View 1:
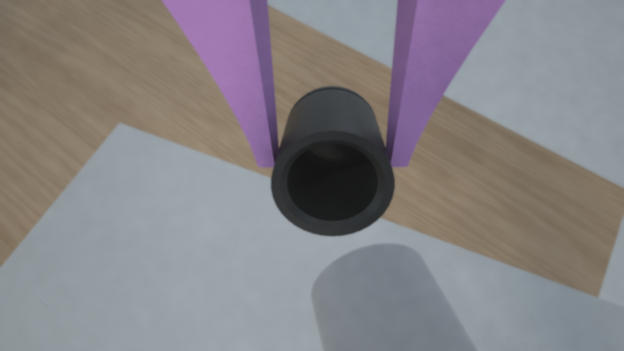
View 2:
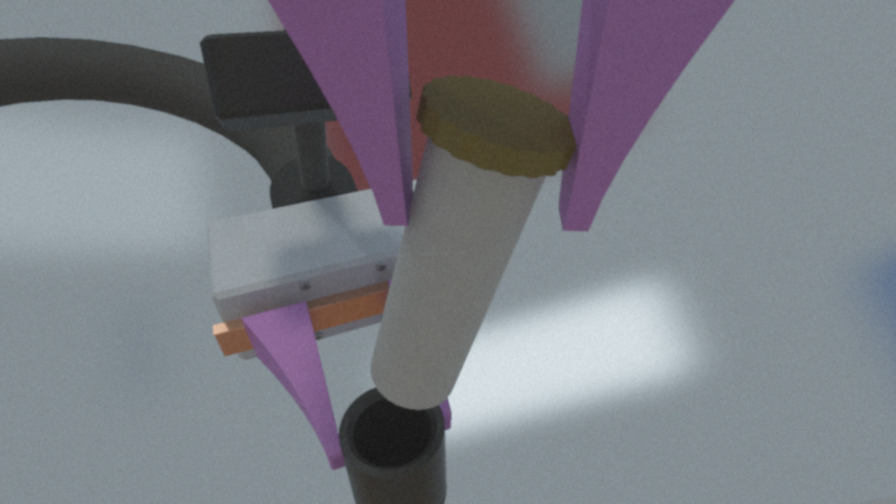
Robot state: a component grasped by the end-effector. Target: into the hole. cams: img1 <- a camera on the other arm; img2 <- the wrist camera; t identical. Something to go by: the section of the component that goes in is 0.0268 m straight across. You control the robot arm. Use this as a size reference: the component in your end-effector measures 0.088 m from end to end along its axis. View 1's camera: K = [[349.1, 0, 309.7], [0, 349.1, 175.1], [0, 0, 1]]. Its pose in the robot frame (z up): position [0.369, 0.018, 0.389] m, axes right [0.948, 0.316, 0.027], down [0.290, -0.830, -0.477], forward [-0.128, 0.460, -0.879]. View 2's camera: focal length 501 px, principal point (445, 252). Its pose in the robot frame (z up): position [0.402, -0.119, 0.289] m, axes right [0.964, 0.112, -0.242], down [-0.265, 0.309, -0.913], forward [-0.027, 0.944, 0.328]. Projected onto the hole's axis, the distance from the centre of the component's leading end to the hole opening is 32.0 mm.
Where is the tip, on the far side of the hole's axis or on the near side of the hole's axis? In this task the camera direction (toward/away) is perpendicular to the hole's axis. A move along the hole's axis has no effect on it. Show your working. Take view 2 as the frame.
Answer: View 2: tip at (412, 373), hole at (392, 426)
View 1: tip at (367, 281), hole at (332, 188)
Let g be the gap along the axis, d the offset away from view 2's camera, and s the offset to the right in view 2
s ≈ 8.8 mm
In view 2 it looks 14.4 mm out along the axis: 0.55 g + 0.83 d - 0.04 s = 14.4
In view 1 it looks 21.5 mm out along the axis: 0.53 g - 0.83 d + 0.18 s = 21.5
Solving: g = 32.1 mm, d = -3.5 mm
Answer: near side
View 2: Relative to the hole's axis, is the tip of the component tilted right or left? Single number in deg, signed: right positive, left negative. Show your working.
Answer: Tip at (412, 373)
50 mm back along its center line: (454, 251)
If it were straight, that would be at (401, 244)
The difference has a component of 51.3 px right
At about 4.01 px/mm, that's 51.3 / 4.01 = 12.8 mm
Its rear end leans asin(12.8 / 50) = 15° that way, so its tip points left
Answer: -15
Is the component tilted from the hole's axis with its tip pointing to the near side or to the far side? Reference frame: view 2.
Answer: far side
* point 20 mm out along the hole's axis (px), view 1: (332, 230)
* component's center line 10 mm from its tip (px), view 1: (383, 321)
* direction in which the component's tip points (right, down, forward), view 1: [-0.20, -0.57, 0.80]
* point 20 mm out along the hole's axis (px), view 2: (387, 391)
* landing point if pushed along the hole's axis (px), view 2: (418, 431)
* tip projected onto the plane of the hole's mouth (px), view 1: (357, 202)
